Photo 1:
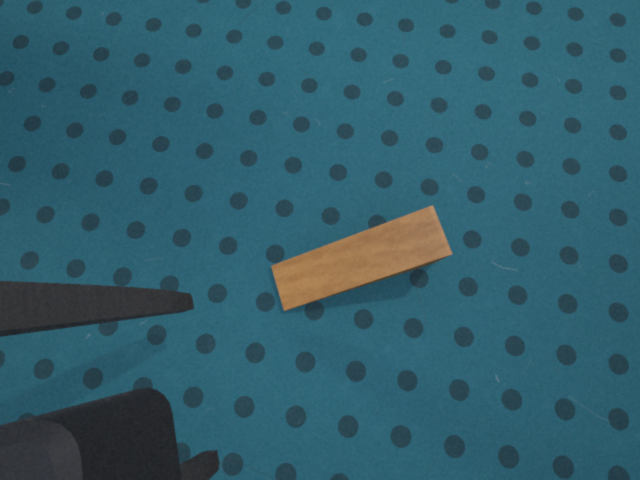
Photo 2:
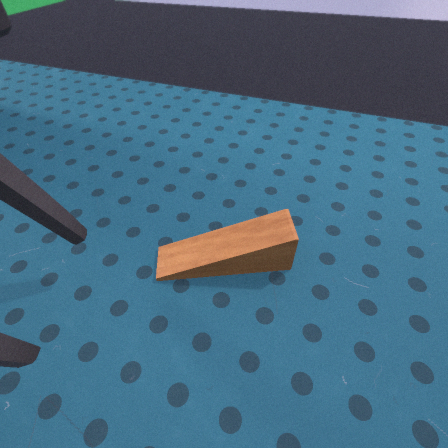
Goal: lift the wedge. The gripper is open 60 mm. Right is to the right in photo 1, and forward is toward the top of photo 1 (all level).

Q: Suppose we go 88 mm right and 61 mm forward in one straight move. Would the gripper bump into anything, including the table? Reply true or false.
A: false
